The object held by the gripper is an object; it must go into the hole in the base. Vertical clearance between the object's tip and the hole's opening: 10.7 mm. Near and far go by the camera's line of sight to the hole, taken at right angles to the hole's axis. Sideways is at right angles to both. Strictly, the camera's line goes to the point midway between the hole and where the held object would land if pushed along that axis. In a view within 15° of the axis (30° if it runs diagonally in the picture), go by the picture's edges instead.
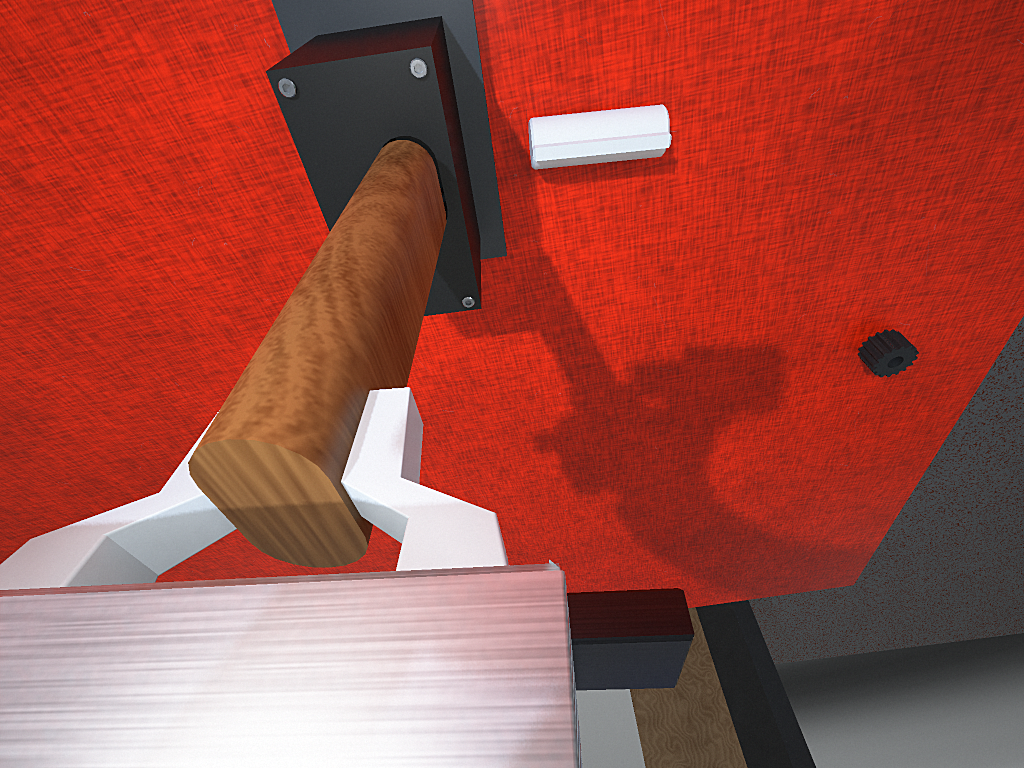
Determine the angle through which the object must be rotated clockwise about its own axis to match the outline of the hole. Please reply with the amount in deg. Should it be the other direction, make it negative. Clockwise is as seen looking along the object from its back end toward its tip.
0
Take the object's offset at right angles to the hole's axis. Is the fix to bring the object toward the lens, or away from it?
Away from the lens, 2 mm.
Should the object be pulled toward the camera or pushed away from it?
pushed
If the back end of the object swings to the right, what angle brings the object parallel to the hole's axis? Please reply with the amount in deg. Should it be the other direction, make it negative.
4
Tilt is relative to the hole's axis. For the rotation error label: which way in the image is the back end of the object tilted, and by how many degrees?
Left, 4°
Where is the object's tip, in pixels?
(412, 195)
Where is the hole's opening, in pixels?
(414, 189)
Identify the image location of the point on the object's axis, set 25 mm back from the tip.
(400, 224)
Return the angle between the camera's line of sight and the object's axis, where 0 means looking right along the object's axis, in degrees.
24
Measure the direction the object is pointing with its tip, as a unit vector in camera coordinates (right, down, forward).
[0.01, -0.68, 0.73]
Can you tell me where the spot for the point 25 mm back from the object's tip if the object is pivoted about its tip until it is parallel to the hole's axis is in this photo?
(405, 224)
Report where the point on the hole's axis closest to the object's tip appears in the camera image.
(411, 200)
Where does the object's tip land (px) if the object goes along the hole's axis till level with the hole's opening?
(414, 184)
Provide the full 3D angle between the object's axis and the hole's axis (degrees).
4
